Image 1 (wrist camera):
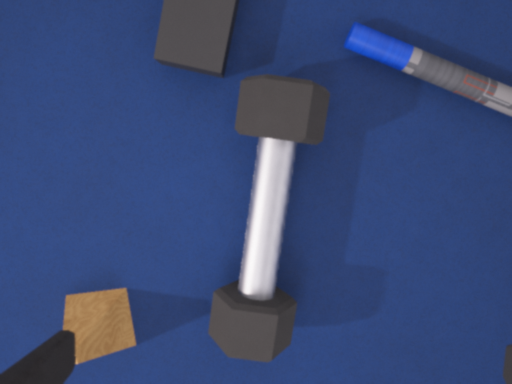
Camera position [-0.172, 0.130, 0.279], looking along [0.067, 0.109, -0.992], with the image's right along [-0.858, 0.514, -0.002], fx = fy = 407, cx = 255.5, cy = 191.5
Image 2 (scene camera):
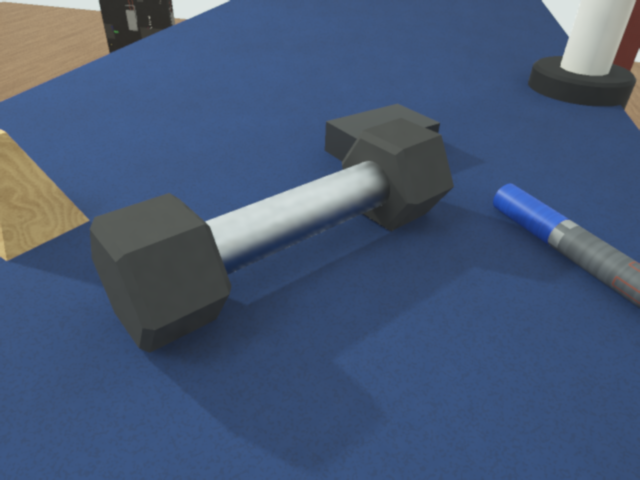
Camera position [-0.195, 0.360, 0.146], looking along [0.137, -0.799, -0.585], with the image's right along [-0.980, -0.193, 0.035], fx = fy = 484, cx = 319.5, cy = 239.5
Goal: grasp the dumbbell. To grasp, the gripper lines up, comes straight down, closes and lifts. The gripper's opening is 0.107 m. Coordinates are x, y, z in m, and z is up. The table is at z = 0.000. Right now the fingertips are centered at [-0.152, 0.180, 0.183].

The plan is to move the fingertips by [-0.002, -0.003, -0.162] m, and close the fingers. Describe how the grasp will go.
It's held firmly, and lifts cleanly.

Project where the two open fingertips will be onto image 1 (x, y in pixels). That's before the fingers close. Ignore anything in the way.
[187, 214] and [353, 219]

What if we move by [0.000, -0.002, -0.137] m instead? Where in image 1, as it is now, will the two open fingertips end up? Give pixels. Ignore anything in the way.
[177, 225] and [360, 230]

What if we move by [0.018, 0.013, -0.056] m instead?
[119, 323] and [391, 331]

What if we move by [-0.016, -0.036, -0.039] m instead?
[107, 178] and [428, 188]
